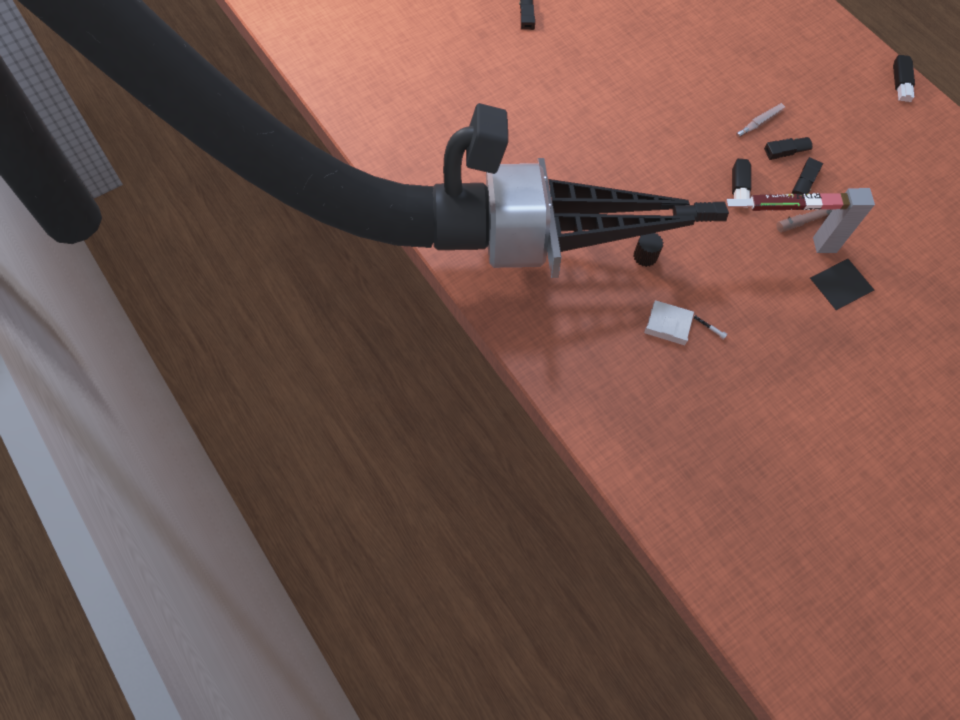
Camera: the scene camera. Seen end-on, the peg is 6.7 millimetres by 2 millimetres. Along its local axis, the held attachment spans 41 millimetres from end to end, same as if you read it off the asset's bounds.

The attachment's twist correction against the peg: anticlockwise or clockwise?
The twist correction is clockwise.
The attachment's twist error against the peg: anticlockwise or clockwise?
The twist error is anticlockwise.
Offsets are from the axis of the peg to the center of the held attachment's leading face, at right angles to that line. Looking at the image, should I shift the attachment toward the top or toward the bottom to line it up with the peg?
Shift it toward the top of the image.
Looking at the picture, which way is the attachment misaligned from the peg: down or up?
Down
